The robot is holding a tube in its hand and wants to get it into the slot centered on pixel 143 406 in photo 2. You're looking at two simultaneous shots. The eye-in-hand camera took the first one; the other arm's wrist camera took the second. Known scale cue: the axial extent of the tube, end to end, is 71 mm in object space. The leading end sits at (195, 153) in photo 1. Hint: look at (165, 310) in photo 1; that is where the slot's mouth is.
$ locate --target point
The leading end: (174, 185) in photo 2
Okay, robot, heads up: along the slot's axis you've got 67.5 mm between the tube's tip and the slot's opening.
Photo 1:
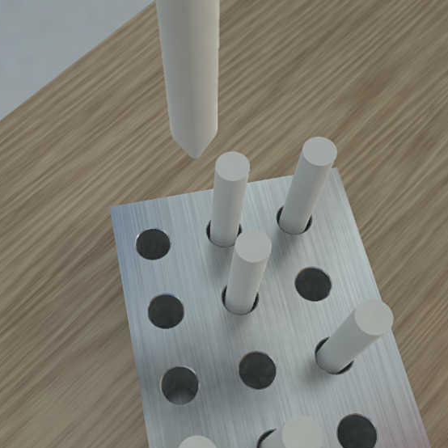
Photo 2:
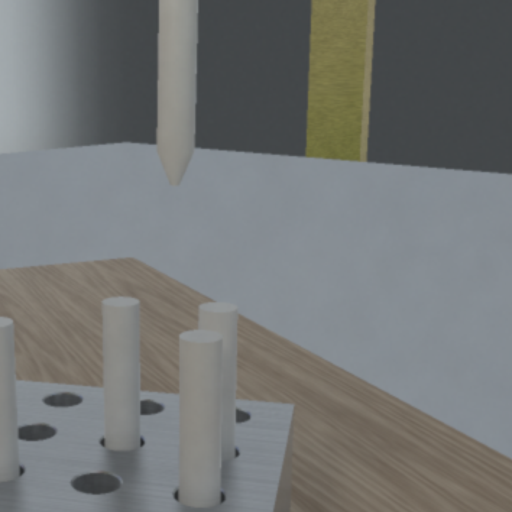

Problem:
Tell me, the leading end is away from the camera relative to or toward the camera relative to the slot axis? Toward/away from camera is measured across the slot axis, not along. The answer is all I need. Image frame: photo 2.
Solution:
toward
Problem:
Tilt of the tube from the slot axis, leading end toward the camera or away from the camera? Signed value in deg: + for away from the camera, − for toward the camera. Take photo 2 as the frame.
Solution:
-2
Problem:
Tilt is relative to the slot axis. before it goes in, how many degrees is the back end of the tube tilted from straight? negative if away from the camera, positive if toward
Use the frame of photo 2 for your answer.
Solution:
-2°
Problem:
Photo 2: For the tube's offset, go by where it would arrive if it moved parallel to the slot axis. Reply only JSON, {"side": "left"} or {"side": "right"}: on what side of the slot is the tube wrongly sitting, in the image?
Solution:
{"side": "right"}
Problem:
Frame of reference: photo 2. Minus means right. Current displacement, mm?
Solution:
-8.7 mm
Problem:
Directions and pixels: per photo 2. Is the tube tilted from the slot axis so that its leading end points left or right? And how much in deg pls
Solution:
left, 1 degree
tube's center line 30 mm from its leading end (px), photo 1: (189, 46)
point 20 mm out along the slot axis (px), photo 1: (163, 288)
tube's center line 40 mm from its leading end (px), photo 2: (178, 26)
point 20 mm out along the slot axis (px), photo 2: (143, 342)
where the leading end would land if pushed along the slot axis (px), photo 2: (174, 425)
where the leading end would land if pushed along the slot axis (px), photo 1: (192, 273)
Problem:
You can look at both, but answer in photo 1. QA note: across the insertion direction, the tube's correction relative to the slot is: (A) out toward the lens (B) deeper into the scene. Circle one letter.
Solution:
A
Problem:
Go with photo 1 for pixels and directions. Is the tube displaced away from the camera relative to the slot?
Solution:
Yes
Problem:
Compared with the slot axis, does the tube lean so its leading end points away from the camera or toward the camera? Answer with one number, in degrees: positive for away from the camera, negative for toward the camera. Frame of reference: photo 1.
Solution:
0
